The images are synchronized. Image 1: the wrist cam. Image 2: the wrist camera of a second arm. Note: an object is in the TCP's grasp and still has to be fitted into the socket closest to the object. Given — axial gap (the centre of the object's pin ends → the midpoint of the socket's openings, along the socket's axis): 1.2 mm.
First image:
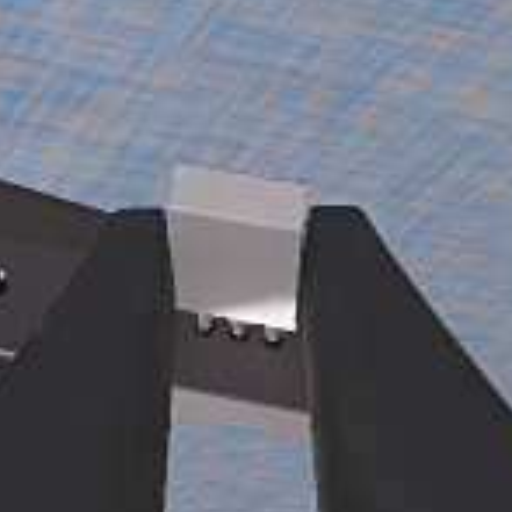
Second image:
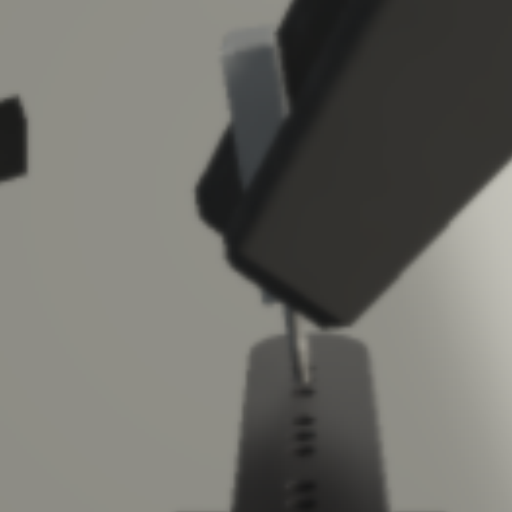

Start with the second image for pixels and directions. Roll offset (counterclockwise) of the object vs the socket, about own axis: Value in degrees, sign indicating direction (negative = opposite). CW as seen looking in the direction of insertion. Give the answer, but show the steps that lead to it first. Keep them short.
Across its leading end, its midline runs from [296, 368] to [309, 366]
Matched to the socket, that would run from [296, 368] to [309, 366]
So it's rolled about 0°
Answer: 0

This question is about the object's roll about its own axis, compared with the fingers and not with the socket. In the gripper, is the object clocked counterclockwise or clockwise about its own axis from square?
clockwise

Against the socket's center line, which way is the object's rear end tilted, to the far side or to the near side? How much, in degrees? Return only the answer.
near side, 2 degrees

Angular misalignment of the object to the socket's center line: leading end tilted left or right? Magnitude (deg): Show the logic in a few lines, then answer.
Leading end at [302, 367]
30 mm back along its center line: [249, 46]
If it were straight, that would be at [302, 41]
The difference has a component of 52.7 px left
At about 11.34 px/mm, that's 52.7 / 11.34 = 4.6 mm
Its rear end leans asin(4.6 / 30) = 9° that way, so its leading end points right
Answer: right, 9 degrees

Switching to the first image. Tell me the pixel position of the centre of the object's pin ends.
[239, 329]

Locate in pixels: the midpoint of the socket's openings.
[239, 331]

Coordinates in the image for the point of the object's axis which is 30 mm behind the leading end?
[238, 199]

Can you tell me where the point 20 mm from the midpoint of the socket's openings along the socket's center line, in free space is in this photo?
[239, 285]

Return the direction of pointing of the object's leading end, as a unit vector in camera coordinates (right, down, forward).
[-0.01, 0.57, 0.82]

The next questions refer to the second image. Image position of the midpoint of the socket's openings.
[302, 379]

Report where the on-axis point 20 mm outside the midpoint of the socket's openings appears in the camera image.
[302, 165]

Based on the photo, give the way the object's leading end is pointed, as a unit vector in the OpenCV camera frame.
[0.15, 0.96, 0.24]

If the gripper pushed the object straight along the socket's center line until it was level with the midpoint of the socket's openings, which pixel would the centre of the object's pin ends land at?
[302, 379]

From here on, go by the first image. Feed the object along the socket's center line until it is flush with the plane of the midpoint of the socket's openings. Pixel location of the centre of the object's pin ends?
[239, 331]
